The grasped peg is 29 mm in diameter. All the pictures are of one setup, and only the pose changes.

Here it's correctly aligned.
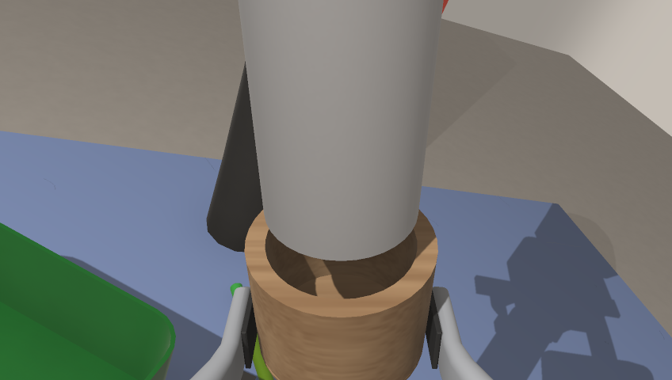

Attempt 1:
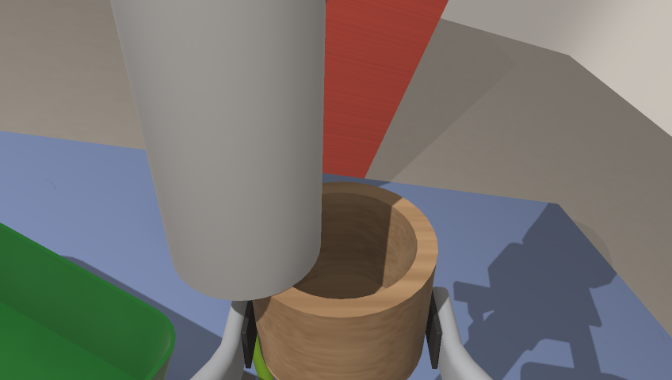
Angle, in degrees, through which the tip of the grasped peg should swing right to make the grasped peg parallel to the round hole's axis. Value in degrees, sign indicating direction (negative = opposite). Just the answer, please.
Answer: 2
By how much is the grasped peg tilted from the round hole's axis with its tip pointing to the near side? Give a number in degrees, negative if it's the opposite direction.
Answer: -1
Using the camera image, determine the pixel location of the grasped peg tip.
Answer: [247, 242]
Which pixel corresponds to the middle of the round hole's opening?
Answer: [341, 240]

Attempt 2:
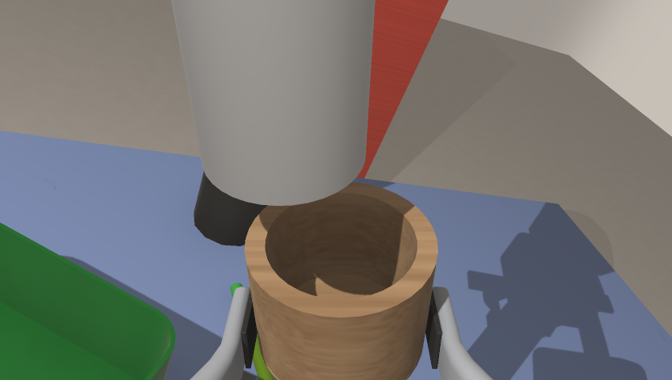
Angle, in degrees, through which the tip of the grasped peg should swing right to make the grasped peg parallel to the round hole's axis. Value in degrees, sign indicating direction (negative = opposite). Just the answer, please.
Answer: 1
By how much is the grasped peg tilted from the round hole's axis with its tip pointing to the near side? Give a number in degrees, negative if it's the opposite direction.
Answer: -2
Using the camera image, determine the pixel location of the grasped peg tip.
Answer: [284, 151]
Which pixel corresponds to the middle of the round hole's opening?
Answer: [341, 240]

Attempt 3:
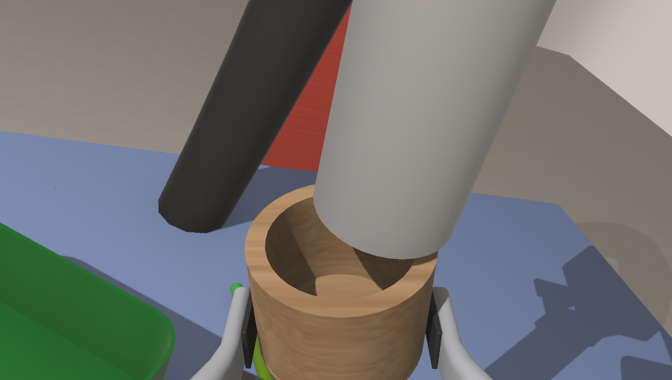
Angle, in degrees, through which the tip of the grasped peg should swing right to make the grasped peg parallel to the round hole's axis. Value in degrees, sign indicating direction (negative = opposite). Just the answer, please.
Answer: 11
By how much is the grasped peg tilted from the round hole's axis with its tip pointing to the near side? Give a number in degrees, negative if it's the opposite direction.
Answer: 0
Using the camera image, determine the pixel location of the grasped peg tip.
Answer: [384, 205]
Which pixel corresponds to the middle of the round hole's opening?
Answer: [341, 240]

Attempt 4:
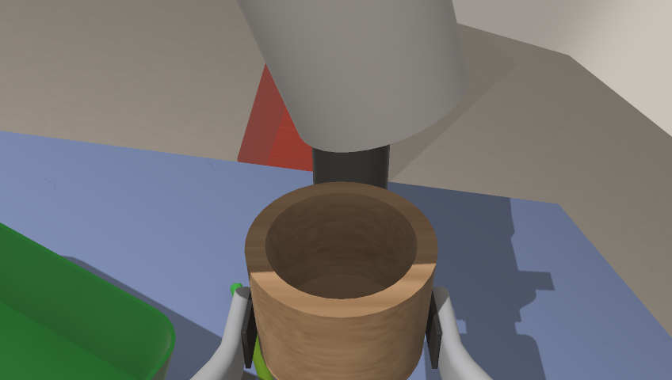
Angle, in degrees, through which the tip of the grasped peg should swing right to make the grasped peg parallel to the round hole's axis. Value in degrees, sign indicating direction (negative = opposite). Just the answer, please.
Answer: -19
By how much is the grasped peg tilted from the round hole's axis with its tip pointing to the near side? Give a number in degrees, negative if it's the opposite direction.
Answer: 0
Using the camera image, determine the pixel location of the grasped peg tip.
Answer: [379, 97]
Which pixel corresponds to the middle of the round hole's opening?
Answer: [341, 240]

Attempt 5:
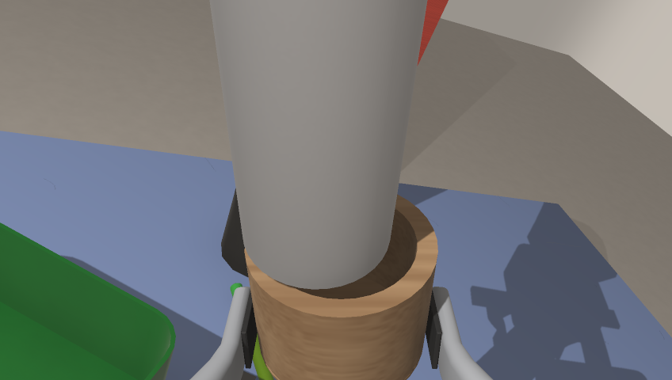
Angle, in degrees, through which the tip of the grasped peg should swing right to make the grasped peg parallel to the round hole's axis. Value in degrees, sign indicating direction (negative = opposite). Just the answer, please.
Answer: 2
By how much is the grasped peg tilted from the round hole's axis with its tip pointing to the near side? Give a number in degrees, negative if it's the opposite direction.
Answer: -6
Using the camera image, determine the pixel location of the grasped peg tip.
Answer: [316, 228]
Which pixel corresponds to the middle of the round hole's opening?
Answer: [341, 240]

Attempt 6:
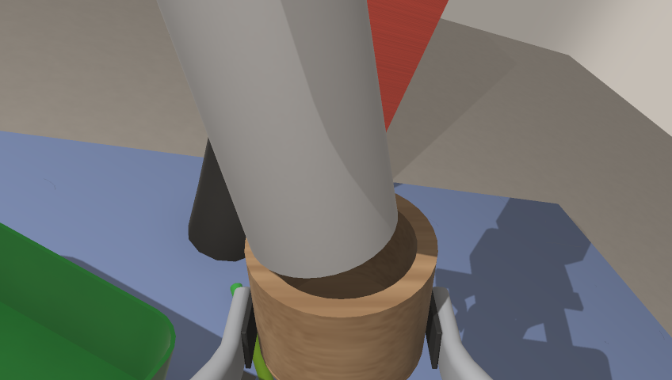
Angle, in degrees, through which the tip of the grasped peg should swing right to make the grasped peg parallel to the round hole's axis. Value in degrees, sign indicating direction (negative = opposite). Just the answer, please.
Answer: -10
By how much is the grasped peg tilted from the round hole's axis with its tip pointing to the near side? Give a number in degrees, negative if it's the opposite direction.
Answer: 2
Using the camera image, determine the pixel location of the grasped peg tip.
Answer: [322, 222]
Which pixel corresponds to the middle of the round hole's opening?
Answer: [341, 240]

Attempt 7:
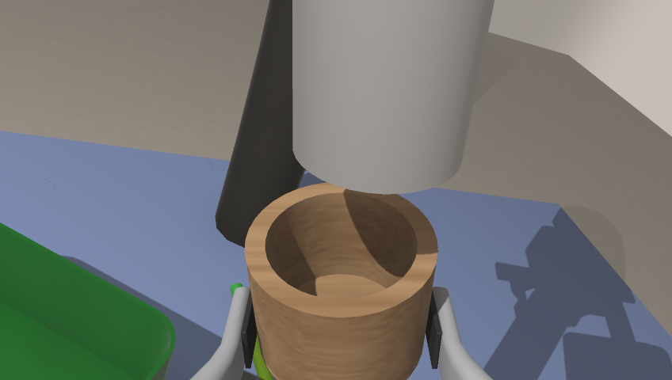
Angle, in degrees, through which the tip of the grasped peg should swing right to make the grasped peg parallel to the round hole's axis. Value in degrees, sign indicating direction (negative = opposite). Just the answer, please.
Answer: 3
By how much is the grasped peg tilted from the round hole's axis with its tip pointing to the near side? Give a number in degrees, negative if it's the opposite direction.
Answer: 5
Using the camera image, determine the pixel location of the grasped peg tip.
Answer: [377, 147]
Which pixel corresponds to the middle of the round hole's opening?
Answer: [341, 240]
